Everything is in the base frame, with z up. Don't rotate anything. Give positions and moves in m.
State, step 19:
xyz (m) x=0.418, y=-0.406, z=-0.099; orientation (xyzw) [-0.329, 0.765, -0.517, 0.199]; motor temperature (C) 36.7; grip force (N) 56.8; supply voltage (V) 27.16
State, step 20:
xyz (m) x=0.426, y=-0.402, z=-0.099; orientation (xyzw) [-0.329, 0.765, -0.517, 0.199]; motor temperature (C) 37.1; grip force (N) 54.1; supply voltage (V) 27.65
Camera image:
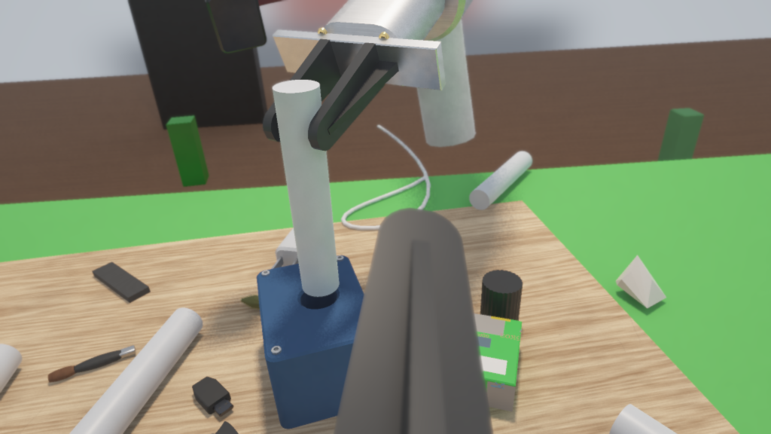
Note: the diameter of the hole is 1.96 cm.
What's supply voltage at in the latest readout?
27.65 V

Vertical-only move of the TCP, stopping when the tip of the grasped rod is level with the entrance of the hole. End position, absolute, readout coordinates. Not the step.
x=0.426, y=-0.402, z=-0.104

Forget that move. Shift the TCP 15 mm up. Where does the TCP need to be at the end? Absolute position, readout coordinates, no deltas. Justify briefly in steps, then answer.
Now at x=0.426, y=-0.402, z=-0.099
Move by x=0.000, y=0.000, z=0.015
x: 0.426 + 0.000 = 0.426
y: -0.402 + 0.000 = -0.402
z: -0.099 + 0.015 = -0.084
=> x=0.426, y=-0.402, z=-0.084

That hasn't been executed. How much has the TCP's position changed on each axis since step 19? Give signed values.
x=0.008, y=0.004, z=0.000
